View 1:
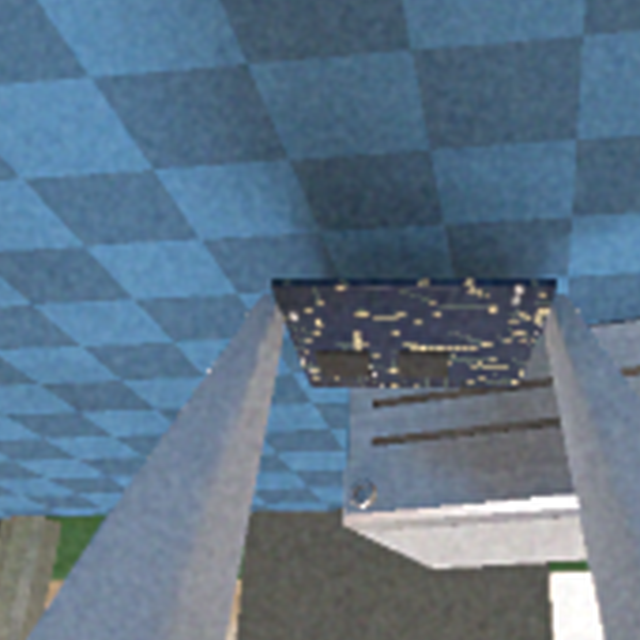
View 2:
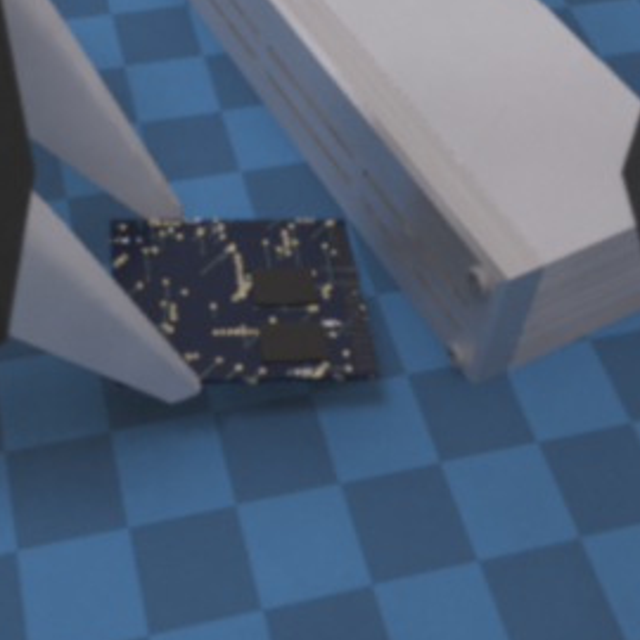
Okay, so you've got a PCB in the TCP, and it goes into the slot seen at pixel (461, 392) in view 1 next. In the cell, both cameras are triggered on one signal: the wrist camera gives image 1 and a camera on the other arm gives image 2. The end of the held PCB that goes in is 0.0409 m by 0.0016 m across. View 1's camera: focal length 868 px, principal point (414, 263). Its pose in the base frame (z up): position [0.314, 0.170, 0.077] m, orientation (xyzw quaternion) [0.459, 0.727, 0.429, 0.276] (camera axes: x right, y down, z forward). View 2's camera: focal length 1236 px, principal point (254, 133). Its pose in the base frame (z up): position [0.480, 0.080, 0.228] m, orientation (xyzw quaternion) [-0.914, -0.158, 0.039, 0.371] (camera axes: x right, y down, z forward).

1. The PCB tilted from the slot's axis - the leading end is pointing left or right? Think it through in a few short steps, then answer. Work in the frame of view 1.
Leading end at (414, 383)
50 mm back along its center line: (414, 288)
If it were straight, that would be at (294, 271)
The difference has a component of 112.4 px right
At about 6.26 px/mm, that's 112.4 / 6.26 = 18.0 mm
Its rear end leans asin(18.0 / 50) = 21° that way, so its leading end points left
Answer: Left

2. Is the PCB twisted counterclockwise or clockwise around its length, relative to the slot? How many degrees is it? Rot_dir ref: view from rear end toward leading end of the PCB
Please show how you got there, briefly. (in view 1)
Across its leading end, its midline runs from (311, 383) to (516, 383)
Matched to the slot, that would run from (311, 384) to (516, 382)
So it's rolled about 1° clockwise
Answer: 1 deg clockwise

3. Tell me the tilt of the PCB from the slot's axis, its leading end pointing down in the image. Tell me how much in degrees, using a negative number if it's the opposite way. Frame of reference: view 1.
-5

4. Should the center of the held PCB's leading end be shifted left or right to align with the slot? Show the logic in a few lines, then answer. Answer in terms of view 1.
Leading end at (414, 383), slot at (461, 392)
Gap along the axis ≈ 15.6 mm
Pushed straight in, it lands at (440, 407)
Its miss has a component of 21.7 px left
Scale that way ≈ 4.49 px/mm
Offset = 21.7 / 4.49 = 4.8 mm
Answer: Right

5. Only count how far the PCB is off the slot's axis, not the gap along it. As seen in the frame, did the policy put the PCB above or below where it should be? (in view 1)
Below
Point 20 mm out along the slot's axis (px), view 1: (429, 359)
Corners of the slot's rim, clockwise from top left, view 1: (372, 399), (557, 376), (558, 385), (372, 408)
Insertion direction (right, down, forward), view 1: [0.36, 0.45, 0.82]
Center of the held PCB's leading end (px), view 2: (360, 295)
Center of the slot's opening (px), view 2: (408, 261)
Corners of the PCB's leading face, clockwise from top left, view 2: (345, 219), (379, 374), (377, 378), (344, 224)
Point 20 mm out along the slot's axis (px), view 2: (330, 293)
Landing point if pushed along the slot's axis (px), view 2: (422, 269)

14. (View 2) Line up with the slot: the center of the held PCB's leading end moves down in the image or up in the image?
Up

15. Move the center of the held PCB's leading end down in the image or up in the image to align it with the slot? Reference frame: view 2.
Up
